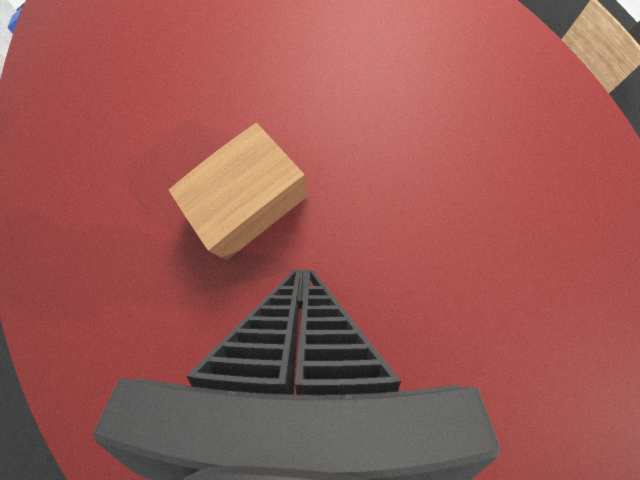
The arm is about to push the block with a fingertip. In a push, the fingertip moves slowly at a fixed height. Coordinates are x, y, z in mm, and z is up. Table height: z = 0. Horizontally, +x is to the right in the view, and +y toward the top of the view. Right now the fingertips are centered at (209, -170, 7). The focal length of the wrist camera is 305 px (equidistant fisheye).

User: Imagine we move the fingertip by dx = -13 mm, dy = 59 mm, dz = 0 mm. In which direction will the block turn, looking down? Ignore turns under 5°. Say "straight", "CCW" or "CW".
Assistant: CCW

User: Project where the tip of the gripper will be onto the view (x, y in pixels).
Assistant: (281, 171)

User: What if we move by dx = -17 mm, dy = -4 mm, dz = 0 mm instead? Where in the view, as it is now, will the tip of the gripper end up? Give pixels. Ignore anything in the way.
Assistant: (270, 280)

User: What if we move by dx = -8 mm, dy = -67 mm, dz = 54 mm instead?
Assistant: (273, 440)

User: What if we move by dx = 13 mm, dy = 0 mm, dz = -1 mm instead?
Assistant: (328, 274)

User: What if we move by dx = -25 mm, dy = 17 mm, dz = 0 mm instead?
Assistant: (258, 241)
